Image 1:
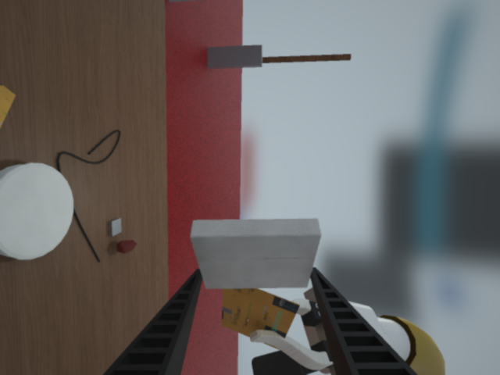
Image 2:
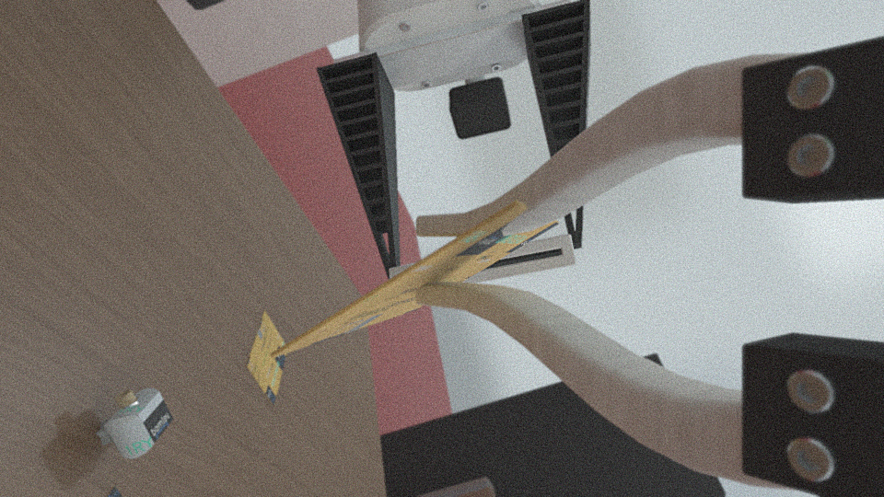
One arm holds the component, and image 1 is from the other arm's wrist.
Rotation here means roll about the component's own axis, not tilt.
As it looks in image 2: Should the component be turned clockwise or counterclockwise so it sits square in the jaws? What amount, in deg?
clockwise, 31 degrees
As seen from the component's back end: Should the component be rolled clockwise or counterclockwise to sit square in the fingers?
clockwise
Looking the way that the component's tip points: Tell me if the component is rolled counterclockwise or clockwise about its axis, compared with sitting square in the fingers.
counterclockwise
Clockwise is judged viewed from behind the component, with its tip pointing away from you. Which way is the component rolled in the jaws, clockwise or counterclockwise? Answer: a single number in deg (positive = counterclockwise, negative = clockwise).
31
